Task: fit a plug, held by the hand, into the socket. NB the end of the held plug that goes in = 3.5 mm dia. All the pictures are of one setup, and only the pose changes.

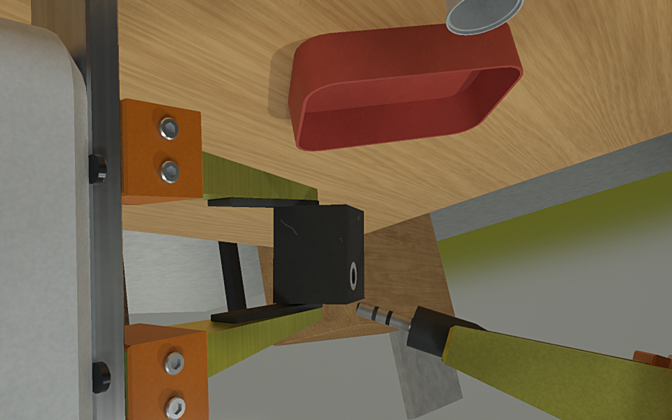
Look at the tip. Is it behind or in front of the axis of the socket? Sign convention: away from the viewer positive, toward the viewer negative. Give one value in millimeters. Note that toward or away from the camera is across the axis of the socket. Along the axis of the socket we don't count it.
-4
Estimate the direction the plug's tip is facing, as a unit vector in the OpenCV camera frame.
[-0.93, -0.26, 0.28]

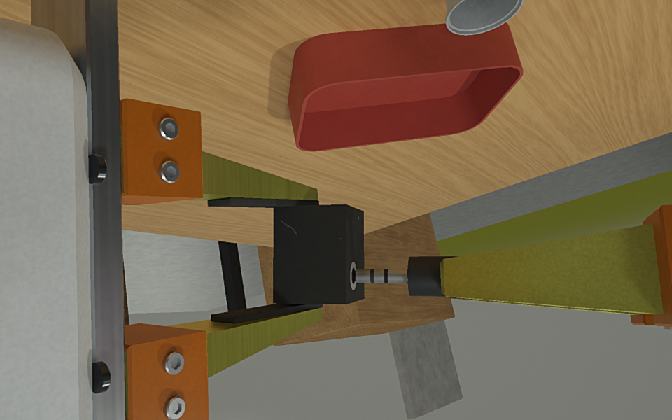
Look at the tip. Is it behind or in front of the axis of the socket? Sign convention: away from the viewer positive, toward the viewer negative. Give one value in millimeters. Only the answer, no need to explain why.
1
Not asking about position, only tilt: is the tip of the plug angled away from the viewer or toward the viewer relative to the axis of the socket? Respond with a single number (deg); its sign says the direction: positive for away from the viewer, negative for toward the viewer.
-1
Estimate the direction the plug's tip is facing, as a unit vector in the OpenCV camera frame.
[-0.97, 0.02, 0.24]

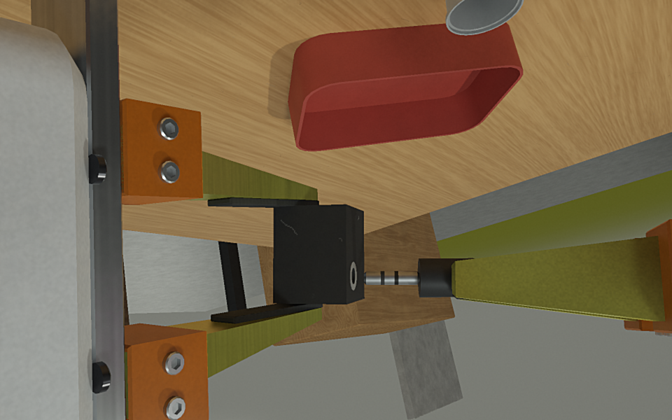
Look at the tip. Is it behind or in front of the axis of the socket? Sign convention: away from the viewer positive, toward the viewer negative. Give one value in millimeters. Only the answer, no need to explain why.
3
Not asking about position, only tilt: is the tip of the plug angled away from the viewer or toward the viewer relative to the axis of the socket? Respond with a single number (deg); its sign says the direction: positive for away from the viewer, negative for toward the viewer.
-11
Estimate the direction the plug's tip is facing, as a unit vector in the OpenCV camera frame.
[-1.00, 0.01, 0.07]

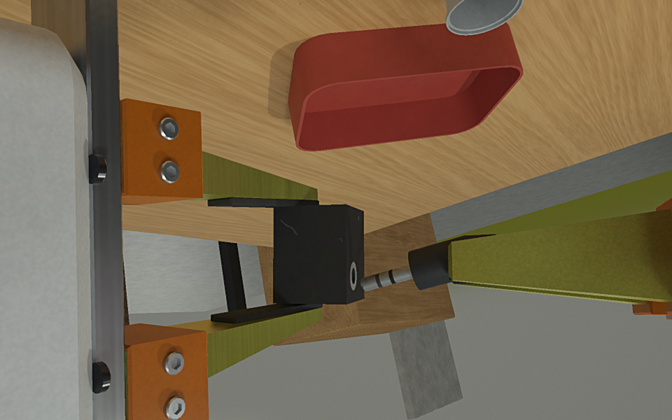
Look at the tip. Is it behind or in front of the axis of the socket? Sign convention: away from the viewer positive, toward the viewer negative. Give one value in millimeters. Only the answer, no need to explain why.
0
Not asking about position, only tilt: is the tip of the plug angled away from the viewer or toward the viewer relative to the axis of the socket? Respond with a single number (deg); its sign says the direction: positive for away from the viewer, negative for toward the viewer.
6
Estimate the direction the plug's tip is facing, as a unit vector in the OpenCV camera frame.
[-0.90, 0.29, 0.31]

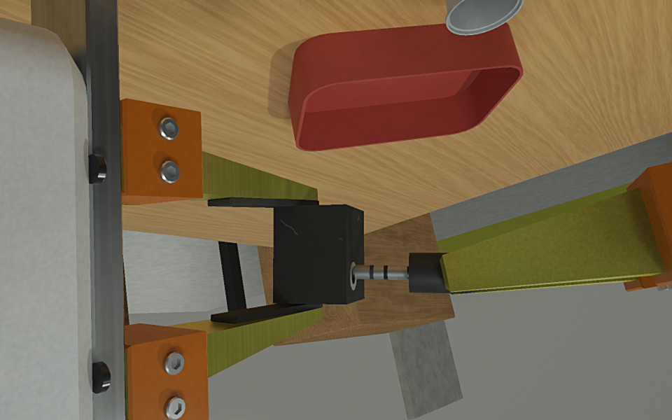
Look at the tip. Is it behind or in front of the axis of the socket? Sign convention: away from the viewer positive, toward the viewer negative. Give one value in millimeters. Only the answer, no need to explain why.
-1
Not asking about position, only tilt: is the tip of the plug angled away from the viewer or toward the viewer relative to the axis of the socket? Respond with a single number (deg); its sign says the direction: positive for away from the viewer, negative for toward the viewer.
-5
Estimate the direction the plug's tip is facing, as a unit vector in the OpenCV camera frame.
[-0.99, 0.01, 0.17]

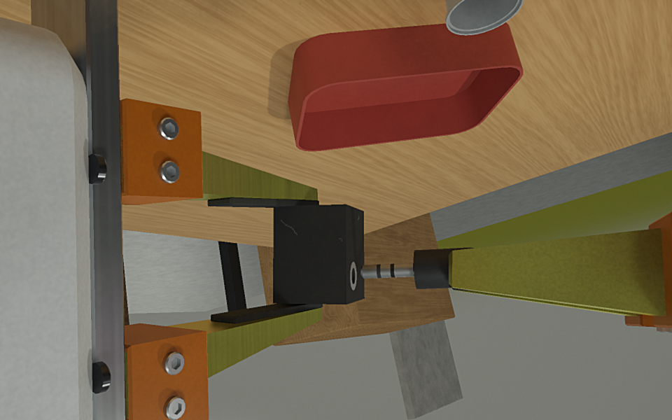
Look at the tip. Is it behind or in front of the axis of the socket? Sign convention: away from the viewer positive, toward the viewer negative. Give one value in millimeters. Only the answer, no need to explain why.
4
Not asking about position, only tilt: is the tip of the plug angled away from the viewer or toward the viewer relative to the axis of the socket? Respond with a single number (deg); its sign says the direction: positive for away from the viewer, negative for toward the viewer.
-1
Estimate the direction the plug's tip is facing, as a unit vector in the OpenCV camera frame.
[-0.97, 0.07, 0.24]

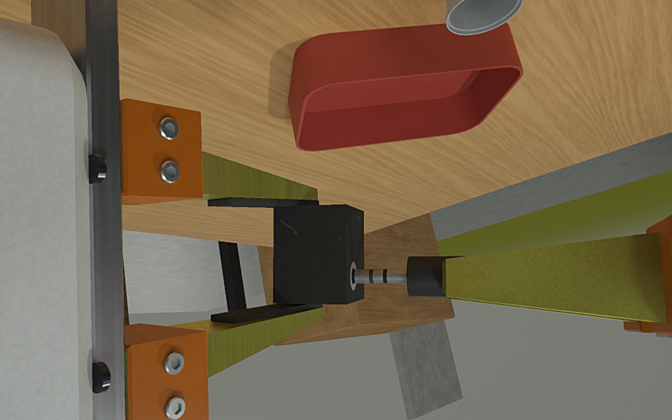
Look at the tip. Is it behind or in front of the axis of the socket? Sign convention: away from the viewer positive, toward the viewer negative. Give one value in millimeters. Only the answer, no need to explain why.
0
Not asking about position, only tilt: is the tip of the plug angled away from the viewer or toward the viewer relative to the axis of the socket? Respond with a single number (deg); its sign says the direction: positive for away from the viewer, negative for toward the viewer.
0
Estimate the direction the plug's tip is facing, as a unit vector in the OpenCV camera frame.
[-0.97, 0.03, 0.25]

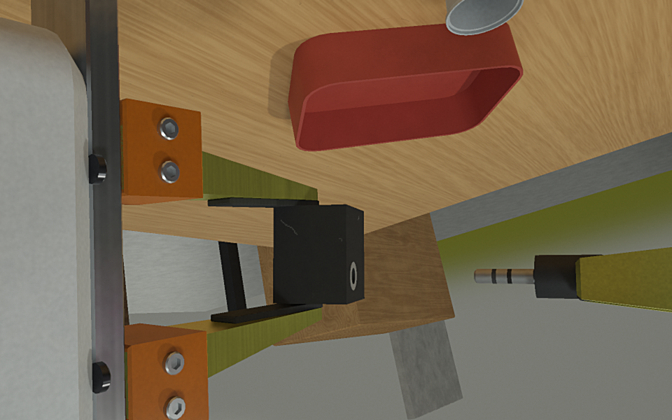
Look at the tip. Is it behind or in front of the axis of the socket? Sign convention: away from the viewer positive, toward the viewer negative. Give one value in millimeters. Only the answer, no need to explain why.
0
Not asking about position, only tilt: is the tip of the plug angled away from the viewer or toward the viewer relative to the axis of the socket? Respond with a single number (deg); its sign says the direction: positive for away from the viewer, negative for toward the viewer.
10
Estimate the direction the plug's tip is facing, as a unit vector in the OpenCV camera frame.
[-0.91, 0.04, 0.41]
